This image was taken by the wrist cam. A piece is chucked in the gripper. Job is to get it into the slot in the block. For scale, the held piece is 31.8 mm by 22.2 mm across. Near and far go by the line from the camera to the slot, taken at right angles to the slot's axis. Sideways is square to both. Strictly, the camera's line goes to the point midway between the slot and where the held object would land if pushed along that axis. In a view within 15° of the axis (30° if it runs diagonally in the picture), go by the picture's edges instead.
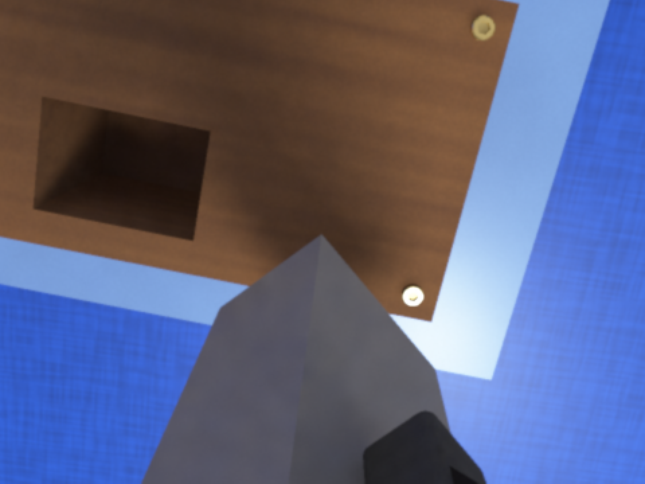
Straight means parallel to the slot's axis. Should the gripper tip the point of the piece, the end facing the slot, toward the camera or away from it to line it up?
Away from it
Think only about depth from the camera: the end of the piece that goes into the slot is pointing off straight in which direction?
Toward the camera
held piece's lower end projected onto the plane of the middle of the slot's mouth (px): (331, 289)
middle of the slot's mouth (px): (120, 170)
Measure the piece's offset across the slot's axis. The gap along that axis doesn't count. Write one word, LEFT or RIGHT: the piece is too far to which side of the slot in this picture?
RIGHT
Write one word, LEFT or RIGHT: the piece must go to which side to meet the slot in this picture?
LEFT
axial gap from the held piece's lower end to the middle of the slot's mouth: 18 mm
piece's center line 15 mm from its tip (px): (324, 395)
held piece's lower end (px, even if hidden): (329, 336)
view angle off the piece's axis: 34°
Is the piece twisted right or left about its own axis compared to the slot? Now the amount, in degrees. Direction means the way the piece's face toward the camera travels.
40° right
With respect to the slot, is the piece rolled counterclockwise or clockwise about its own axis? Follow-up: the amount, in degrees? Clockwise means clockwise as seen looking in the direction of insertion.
40° clockwise
